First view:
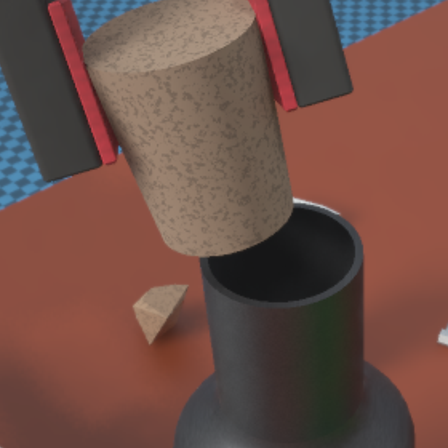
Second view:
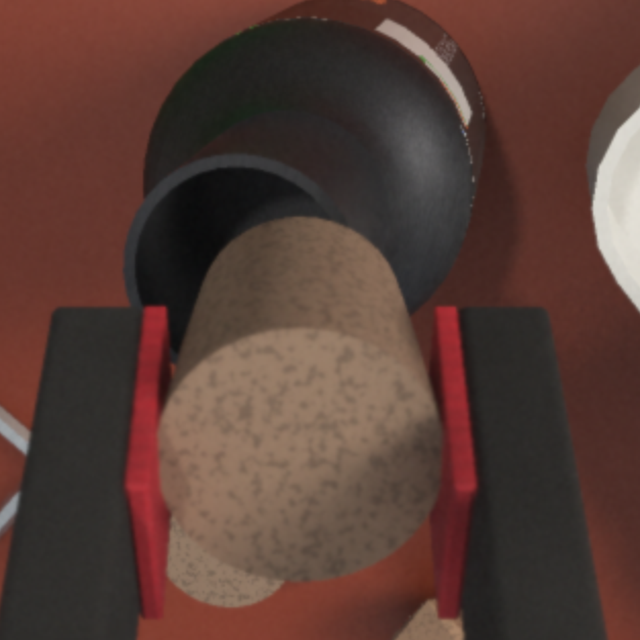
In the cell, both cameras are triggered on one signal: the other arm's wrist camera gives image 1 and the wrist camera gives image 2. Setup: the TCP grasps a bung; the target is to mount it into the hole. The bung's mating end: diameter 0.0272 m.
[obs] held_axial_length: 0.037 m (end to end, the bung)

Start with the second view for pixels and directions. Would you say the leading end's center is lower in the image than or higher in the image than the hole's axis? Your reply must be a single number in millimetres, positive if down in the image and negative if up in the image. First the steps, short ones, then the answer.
Leading end at (300, 313), hole at (240, 275)
Gap along the axis ≈ 9.3 mm
Pushed straight in, it lands at (311, 293)
Its miss has a component of 15.0 px down in the image
Scale that way ≈ 7.63 px/mm
Offset = 15.0 / 7.63 = 2.0 mm
Answer: 2.0

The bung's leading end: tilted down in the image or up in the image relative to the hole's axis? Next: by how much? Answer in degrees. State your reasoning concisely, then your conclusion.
Leading end at (300, 313)
30 mm back along its center line: (300, 429)
If it were straight, that would be at (255, 393)
The difference has a component of 36.5 px down in the image
At about 9.15 px/mm, that's 36.5 / 9.15 = 4.0 mm
Its back end leans asin(4.0 / 30) = 8° that way, so its leading end points up in the image
Answer: Up, 8 deg

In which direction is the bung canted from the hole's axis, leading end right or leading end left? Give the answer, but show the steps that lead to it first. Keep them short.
Leading end at (300, 313)
30 mm back along its center line: (300, 429)
If it were straight, that would be at (255, 393)
The difference has a component of 43.7 px right
At about 9.6 px/mm, that's 43.7 / 9.6 = 4.6 mm
Its back end leans asin(4.6 / 30) = 9° that way, so its leading end points left
Answer: Left

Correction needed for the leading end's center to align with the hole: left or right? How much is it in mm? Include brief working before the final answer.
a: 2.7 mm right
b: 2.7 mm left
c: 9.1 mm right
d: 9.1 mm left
Leading end at (300, 313), hole at (240, 275)
Gap along the axis ≈ 9.3 mm
Pushed straight in, it lands at (311, 293)
Its miss has a component of 70.8 px right
Scale that way ≈ 7.75 px/mm
Offset = 70.8 / 7.75 = 9.1 mm
Answer: d
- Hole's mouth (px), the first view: (281, 252)
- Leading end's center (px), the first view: (227, 215)
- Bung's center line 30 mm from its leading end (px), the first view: (180, 67)
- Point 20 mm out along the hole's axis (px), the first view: (275, 165)
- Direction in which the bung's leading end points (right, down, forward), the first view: [0.17, 0.78, 0.60]
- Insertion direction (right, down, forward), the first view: [-0.02, 0.74, 0.67]
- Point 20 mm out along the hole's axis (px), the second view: (207, 318)
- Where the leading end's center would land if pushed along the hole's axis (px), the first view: (232, 254)
